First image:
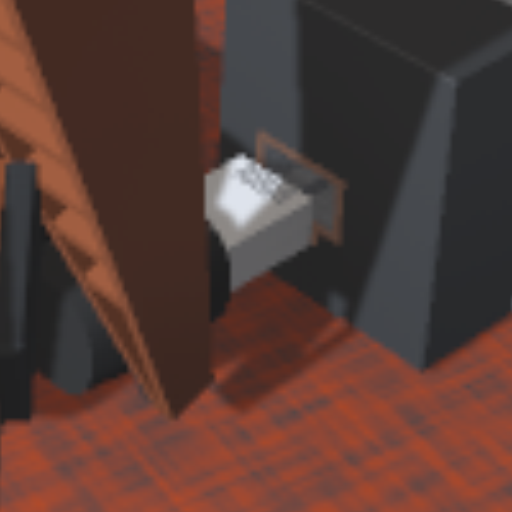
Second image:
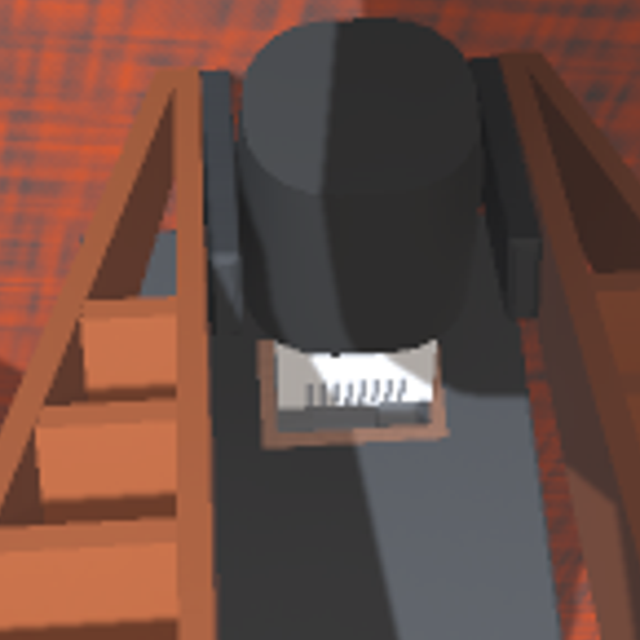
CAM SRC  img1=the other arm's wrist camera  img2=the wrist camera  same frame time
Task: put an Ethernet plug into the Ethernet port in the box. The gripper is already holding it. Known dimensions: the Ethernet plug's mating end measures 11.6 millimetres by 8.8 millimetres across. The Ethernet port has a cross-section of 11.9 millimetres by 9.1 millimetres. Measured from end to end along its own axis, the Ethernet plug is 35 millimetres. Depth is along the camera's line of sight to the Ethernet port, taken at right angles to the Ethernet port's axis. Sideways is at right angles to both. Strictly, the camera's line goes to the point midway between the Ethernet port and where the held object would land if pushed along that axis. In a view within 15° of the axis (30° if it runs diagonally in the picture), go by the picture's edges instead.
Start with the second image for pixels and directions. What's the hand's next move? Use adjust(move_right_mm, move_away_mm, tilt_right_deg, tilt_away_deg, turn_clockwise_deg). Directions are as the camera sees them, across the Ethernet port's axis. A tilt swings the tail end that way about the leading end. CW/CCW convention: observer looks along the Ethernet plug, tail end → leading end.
adjust(0.0, 0.0, 0, 0, 0)

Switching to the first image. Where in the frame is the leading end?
(277, 199)

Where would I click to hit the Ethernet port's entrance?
(298, 186)

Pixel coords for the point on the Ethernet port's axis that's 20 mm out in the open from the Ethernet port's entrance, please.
(174, 256)

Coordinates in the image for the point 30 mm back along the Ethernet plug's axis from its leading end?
(83, 309)

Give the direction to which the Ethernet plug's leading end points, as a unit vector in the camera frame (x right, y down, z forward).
[0.69, -0.35, 0.63]

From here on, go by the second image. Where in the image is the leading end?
(351, 366)

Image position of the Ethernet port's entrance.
(351, 388)

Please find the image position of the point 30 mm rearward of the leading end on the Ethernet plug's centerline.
(358, 150)

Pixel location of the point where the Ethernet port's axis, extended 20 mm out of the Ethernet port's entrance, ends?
(355, 257)

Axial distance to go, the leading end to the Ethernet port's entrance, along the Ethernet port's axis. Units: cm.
0.36 cm

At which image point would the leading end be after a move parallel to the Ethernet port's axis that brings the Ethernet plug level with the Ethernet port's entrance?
(350, 388)

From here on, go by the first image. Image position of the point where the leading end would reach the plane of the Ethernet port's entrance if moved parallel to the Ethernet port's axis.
(298, 186)
